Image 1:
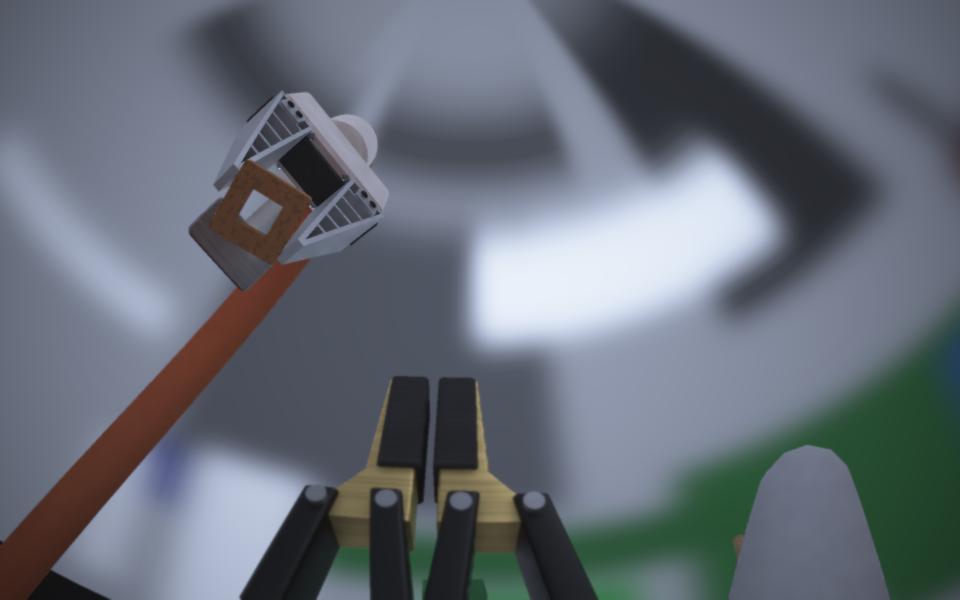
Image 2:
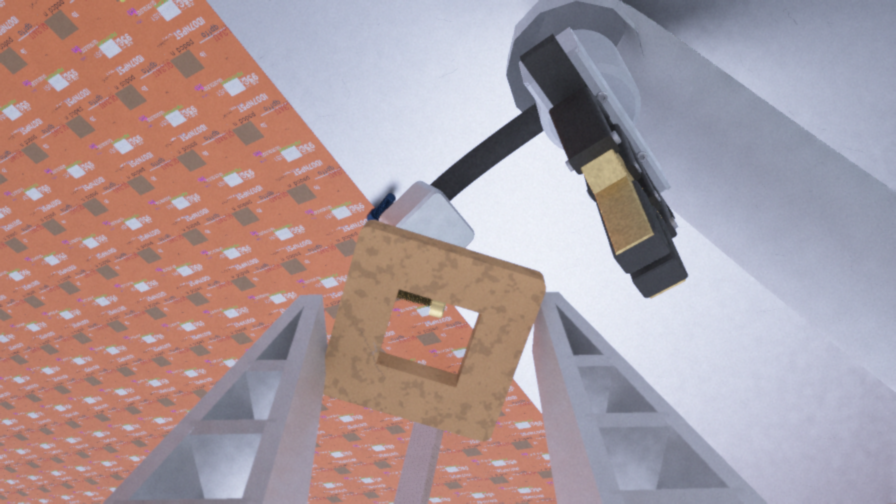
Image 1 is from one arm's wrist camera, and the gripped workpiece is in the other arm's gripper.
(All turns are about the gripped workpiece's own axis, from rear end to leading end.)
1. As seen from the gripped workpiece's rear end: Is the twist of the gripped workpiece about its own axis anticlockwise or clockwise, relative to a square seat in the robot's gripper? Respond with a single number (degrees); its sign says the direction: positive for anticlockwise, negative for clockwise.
-17

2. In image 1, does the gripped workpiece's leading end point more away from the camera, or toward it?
Toward
